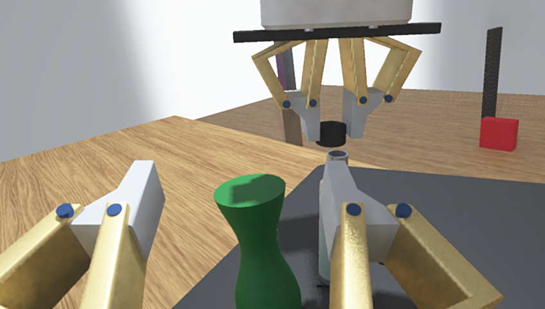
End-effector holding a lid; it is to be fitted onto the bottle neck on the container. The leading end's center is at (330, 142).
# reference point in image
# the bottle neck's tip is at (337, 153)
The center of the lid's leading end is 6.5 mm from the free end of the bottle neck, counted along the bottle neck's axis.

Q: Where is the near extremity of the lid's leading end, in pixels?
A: (330, 147)
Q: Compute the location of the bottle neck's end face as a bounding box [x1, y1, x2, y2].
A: [326, 149, 348, 157]
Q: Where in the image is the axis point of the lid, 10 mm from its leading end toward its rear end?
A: (330, 127)
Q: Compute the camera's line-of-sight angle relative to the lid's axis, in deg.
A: 70°
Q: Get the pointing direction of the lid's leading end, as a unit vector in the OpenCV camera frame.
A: [0.04, 0.94, 0.35]
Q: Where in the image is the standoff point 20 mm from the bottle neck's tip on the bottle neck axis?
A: (338, 123)
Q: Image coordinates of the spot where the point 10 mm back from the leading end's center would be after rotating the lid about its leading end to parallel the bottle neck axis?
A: (330, 127)
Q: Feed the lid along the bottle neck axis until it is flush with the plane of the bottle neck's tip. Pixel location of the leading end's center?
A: (330, 152)
